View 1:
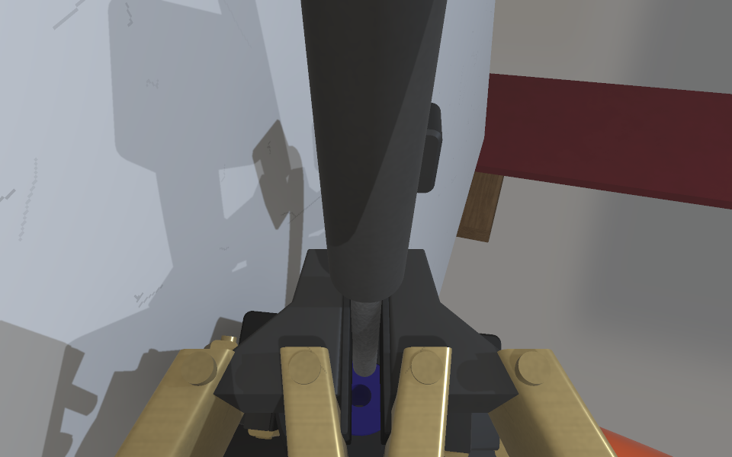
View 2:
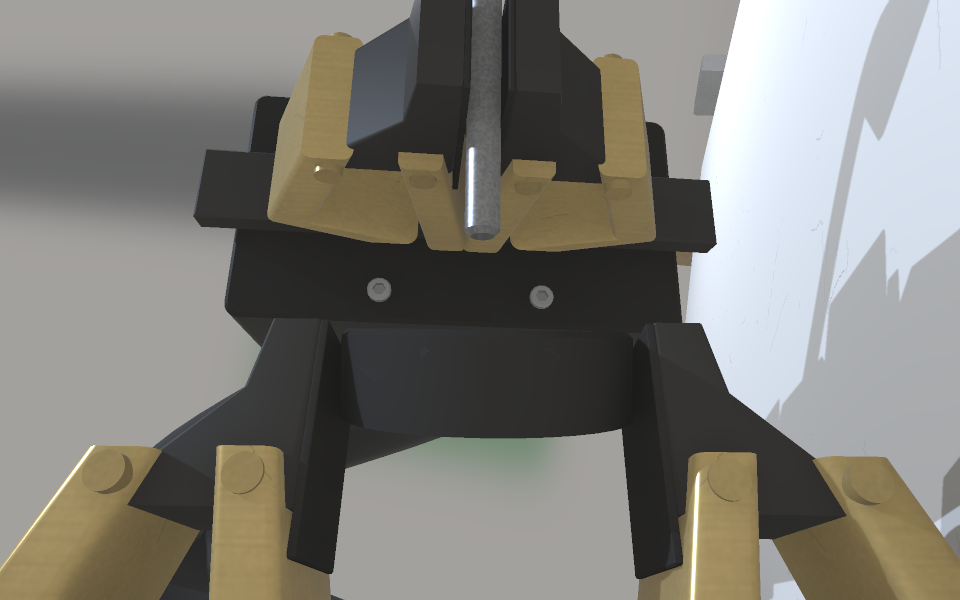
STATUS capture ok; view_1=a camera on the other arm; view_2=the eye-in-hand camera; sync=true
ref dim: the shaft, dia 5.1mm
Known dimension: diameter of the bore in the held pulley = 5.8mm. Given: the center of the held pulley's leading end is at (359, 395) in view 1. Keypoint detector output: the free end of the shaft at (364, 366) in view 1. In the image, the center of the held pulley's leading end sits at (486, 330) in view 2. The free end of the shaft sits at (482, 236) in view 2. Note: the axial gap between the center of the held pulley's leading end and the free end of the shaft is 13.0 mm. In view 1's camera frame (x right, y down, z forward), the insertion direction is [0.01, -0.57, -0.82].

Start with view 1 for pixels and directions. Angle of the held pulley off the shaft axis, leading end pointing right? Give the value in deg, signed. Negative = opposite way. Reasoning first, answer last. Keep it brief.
Leading end at (359, 395)
10 mm back along its center line: (358, 412)
If it were straight, that would be at (359, 406)
The difference has a component of 0.5 px left
At about 3.9 px/mm, that's 0.5 / 3.9 = 0.1 mm
Its back end leans asin(0.1 / 10) = 1° that way, so its leading end points right
Answer: 1
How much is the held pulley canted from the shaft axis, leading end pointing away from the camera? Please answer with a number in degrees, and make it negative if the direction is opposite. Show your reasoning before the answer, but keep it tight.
Leading end at (359, 395)
10 mm back along its center line: (358, 412)
If it were straight, that would be at (359, 406)
The difference has a component of 6.7 px toward the camera
At about 4.05 px/mm, that's 6.7 / 4.05 = 1.7 mm
Its back end leans asin(1.7 / 10) = 10° that way, so its leading end points away from the camera
Answer: 10
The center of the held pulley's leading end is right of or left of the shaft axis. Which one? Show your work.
Leading end at (359, 395), shaft at (364, 366)
Gap along the axis ≈ 13.0 mm
Pushed straight on, it lands at (359, 378)
Its miss has a component of 4.9 px left
Scale that way ≈ 4.56 px/mm
Offset = 4.9 / 4.56 = 1.1 mm
Answer: Left
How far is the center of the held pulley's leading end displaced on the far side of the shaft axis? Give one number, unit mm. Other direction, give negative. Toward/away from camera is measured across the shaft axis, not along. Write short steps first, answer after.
View 1: leading end at (359, 395), shaft at (364, 366)
View 2: leading end at (486, 330), shaft at (482, 236)
Let g be the gap along the axis, d the offset away from view 1's camera, and s the offset to the right in view 1
s ≈ -1.1 mm
In view 1 it looks 6.7 mm out along the axis: 0.32 g - 0.95 d - 0.01 s = 6.7
In view 2 it looks 13.3 mm out along the axis: 0.95 g - 0.31 d - 0.03 s = 13.3
Solving: g = 13.1 mm, d = -2.6 mm
Answer: -2.6
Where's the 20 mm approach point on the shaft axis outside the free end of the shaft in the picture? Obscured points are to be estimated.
(363, 392)
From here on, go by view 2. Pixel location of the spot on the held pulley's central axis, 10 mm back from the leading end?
(485, 401)
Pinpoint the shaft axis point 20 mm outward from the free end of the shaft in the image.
(480, 377)
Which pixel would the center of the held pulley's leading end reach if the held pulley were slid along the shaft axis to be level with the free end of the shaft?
(487, 242)
